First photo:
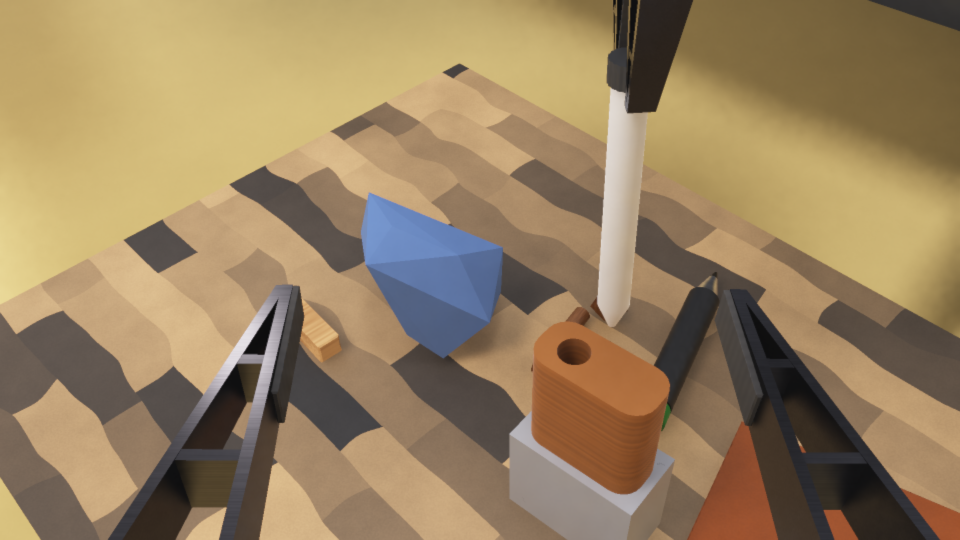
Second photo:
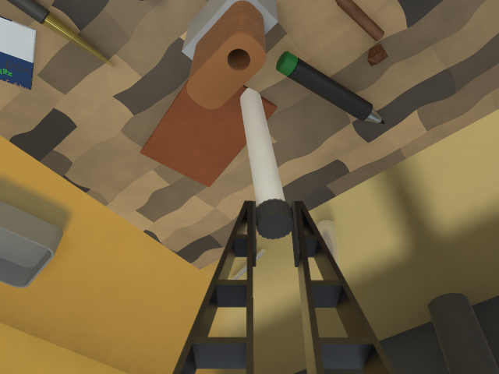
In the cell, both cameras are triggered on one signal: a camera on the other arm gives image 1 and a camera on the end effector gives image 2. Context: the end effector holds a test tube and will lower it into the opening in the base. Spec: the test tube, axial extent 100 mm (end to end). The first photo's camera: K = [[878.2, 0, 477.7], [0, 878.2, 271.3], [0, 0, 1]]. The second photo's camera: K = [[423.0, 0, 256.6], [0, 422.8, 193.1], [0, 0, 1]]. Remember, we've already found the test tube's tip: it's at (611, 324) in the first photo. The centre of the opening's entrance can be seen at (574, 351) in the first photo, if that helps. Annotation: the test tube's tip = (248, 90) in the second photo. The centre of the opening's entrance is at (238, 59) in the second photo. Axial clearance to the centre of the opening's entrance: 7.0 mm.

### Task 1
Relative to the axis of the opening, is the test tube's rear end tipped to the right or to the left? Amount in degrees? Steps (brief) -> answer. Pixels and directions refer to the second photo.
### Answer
Leading end at (248, 90)
50 mm back along its center line: (259, 144)
If it were straight, that would be at (248, 145)
The difference has a component of 11.1 px to the right
At about 2.23 px/mm, that's 11.1 / 2.23 = 5.0 mm
Its rear end leans asin(5.0 / 50) = 6° that way, so its leading end points to the left
Final answer: 6 degrees right

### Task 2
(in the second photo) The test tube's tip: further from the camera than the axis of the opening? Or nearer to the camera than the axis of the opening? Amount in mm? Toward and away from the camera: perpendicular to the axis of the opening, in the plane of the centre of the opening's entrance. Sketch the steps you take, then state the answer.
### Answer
The second photo: leading end at (248, 90), opening at (238, 59)
The first photo: leading end at (611, 324), opening at (574, 351)
Let g be the gap along the axis, d the offset away from the second photo's camera, and s the offset to the right in the second photo
s ≈ 5.7 mm
In the second photo it looks 15.1 mm out along the axis: 0.43 g + 0.9 d - 0.03 s = 15.1
In the first photo it looks 10.6 mm out along the axis: 0.65 g + 0.14 d + 0.75 s = 10.6
Solving: g = 6.8 mm, d = 13.7 mm
Final answer: 13.7 mm further

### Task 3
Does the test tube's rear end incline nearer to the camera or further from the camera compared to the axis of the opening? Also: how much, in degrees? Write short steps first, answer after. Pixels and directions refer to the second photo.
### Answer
Leading end at (248, 90)
50 mm back along its center line: (259, 144)
If it were straight, that would be at (248, 145)
The difference has a component of 0.9 px nearer to the camera
At about 1.8 px/mm, that's 0.9 / 1.8 = 0.5 mm
Its rear end leans asin(0.5 / 50) = 1° that way, so its leading end points further from the camera
Final answer: 1 degree nearer
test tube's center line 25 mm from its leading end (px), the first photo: (616, 268)
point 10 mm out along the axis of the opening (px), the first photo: (575, 332)
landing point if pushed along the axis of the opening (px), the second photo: (248, 83)
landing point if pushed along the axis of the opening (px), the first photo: (610, 337)

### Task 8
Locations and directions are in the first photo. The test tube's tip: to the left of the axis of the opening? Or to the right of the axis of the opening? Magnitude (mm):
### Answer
12.1 mm right

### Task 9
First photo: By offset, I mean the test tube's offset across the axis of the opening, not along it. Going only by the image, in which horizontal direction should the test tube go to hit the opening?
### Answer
Leftward
